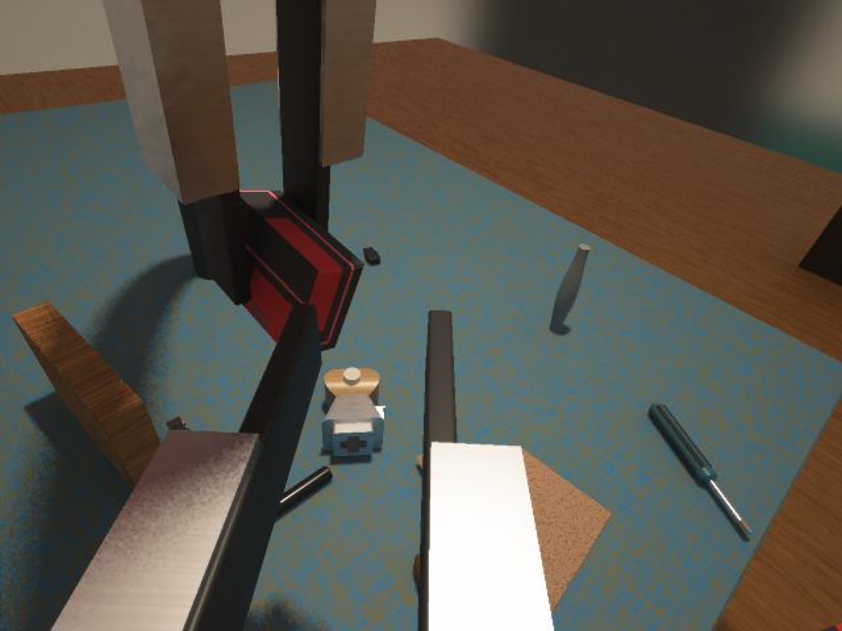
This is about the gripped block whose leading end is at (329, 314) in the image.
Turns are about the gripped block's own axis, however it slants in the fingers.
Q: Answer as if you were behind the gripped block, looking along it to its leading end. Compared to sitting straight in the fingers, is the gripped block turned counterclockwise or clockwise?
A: Counterclockwise
